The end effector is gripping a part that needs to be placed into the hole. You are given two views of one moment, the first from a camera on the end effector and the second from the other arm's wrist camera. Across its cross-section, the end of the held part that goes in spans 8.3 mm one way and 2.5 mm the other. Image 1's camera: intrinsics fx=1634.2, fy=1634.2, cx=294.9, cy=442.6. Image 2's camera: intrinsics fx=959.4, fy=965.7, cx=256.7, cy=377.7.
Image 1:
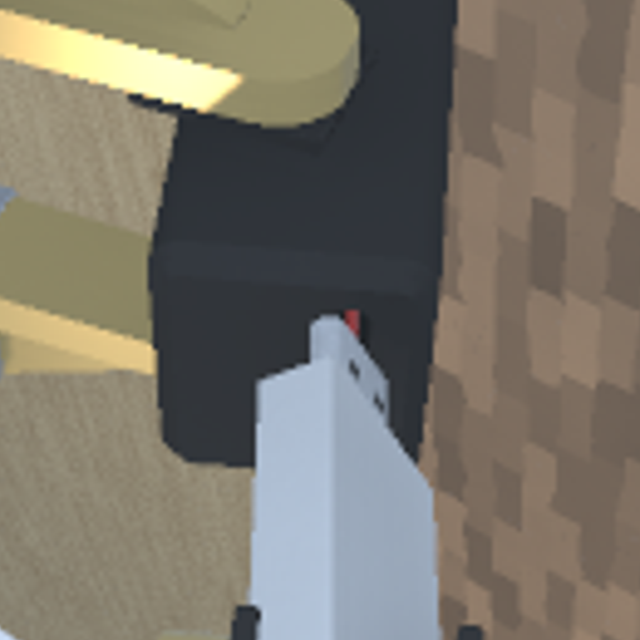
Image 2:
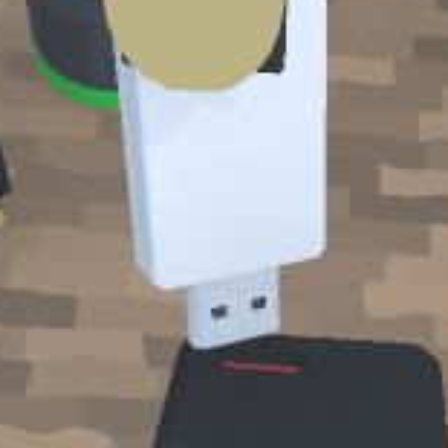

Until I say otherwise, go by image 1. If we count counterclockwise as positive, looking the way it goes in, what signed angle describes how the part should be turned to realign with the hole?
-29°

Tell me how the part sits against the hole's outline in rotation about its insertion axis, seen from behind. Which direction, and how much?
Counterclockwise, 29 degrees

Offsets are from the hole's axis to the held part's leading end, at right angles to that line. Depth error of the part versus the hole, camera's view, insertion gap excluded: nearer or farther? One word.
nearer

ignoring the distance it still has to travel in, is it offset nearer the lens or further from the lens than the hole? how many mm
nearer the lens, 2 mm

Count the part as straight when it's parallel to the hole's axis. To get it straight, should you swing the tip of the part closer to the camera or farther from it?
closer

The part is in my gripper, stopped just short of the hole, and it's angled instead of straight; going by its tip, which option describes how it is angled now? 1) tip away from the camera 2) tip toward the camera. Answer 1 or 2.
1

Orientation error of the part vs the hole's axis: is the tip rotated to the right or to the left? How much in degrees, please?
Left, 4°

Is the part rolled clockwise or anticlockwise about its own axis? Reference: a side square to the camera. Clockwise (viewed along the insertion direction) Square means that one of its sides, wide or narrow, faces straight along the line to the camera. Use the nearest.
Anticlockwise
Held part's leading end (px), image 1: [348, 355]
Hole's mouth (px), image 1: [349, 351]
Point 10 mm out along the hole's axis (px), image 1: [337, 468]
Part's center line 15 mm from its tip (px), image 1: [349, 534]
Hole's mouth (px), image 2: [261, 359]
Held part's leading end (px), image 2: [235, 336]
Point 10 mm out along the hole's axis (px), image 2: [263, 259]
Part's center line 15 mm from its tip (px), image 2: [227, 168]
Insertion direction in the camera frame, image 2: [-0.02, 0.80, 0.59]
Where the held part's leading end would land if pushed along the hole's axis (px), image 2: [235, 357]
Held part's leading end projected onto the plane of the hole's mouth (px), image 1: [351, 329]

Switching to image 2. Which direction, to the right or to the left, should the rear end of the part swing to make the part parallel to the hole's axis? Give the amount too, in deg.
Right, 3°

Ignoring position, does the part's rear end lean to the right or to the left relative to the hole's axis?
Left
